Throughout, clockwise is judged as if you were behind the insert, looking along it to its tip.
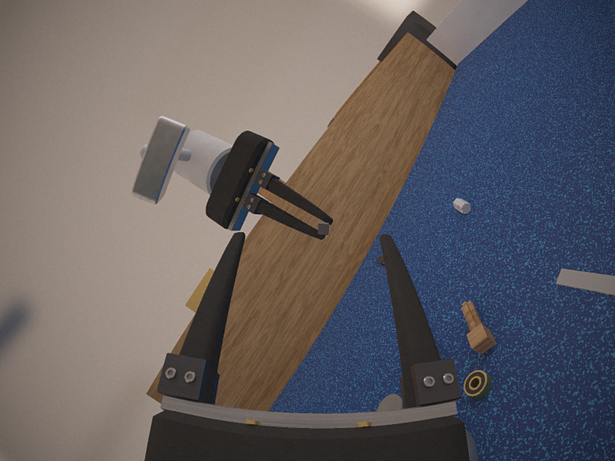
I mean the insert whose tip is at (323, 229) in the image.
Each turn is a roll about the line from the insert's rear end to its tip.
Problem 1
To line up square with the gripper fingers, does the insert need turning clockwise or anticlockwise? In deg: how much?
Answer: 23° anticlockwise
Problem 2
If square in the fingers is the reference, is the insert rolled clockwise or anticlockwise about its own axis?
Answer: clockwise
